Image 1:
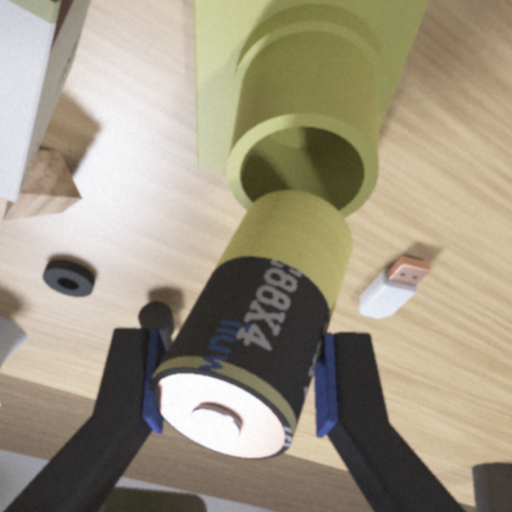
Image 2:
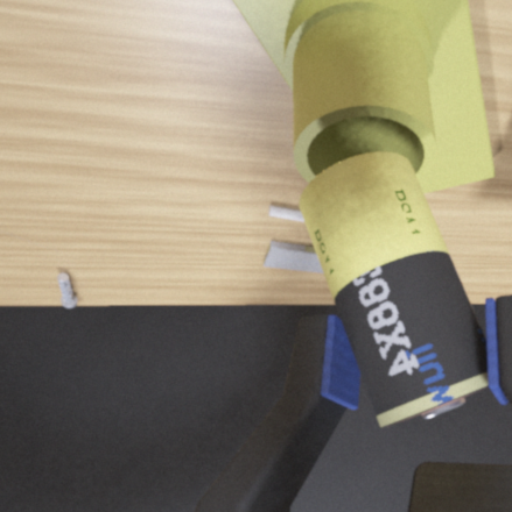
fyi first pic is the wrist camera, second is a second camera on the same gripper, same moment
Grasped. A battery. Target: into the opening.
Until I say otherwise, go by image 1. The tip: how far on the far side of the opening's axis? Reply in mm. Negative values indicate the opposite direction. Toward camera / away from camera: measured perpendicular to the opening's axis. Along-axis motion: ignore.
6.6
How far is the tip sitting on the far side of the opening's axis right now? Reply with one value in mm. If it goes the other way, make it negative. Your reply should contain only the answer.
6.6
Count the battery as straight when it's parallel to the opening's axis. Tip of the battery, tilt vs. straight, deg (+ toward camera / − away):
-13°
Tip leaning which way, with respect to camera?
Away from the camera.
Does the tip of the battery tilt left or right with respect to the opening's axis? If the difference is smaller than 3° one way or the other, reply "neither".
Right
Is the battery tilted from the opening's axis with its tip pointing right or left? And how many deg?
Right, 12°
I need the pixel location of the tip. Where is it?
(295, 240)
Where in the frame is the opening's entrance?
(300, 178)
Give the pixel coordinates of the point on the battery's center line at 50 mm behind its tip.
(217, 419)
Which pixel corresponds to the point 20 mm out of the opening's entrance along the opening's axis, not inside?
(295, 249)
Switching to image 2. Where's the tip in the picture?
(356, 188)
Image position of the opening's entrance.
(366, 159)
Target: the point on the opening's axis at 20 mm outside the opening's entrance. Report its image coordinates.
(371, 233)
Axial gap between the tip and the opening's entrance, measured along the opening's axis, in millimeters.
12.2 mm
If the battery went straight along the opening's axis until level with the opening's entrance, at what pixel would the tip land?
(353, 142)
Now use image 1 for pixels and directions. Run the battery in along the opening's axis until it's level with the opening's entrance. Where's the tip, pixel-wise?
(299, 199)
